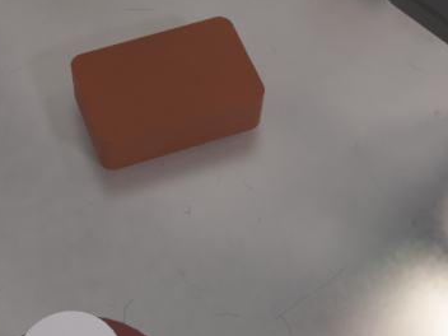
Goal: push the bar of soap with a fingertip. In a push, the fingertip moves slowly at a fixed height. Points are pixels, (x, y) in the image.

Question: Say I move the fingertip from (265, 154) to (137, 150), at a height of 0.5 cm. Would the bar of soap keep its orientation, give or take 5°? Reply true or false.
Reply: false
